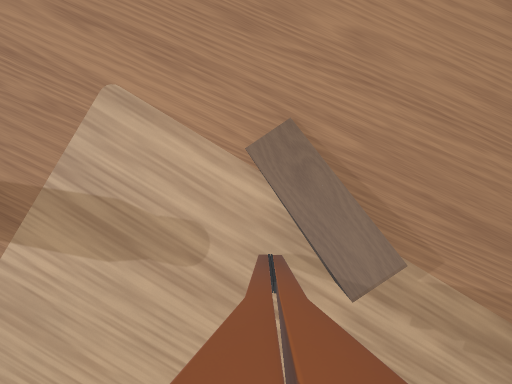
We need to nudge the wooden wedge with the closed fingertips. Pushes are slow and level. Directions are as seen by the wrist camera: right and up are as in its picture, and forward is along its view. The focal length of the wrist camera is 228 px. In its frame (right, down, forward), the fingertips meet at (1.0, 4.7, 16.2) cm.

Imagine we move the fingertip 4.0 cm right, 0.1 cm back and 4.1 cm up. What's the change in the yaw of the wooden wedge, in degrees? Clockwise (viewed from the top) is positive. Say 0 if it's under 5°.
28

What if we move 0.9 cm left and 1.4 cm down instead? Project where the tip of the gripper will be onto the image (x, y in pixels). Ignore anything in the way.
(257, 278)

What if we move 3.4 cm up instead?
(270, 210)

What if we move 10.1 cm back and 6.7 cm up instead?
(293, 119)
